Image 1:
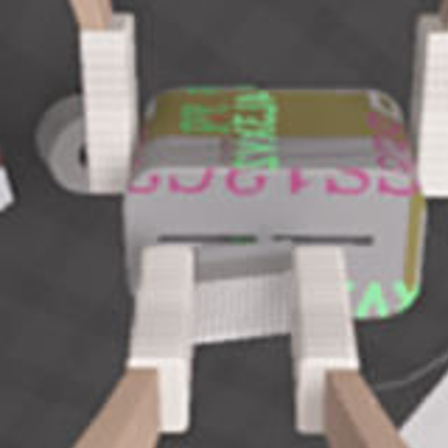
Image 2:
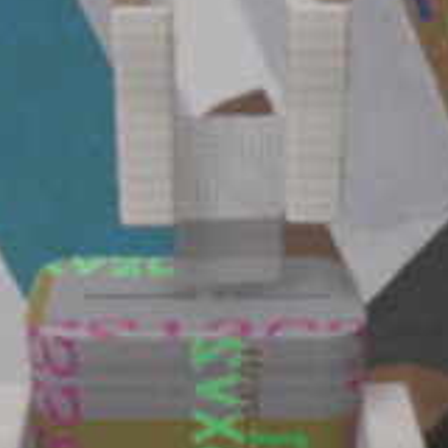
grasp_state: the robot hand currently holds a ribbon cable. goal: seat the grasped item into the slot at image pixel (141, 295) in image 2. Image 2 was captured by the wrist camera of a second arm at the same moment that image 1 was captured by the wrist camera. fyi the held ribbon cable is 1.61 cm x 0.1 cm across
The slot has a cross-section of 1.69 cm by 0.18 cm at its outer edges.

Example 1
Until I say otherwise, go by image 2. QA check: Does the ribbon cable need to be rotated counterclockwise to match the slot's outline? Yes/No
No
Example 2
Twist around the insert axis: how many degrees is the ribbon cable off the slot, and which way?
9°, counterclockwise
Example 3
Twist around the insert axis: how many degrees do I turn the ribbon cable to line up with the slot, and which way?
9°, clockwise
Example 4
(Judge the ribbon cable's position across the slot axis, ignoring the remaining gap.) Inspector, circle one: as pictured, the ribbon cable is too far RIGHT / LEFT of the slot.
Right
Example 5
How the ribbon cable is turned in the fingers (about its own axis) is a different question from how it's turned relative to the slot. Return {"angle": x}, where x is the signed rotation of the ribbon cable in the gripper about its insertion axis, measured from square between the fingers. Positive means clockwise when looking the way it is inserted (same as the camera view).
{"angle": -9}
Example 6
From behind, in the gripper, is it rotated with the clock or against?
against
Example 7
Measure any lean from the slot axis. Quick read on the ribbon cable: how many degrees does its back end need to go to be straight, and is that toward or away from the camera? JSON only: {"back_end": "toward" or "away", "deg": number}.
{"back_end": "toward", "deg": 4}
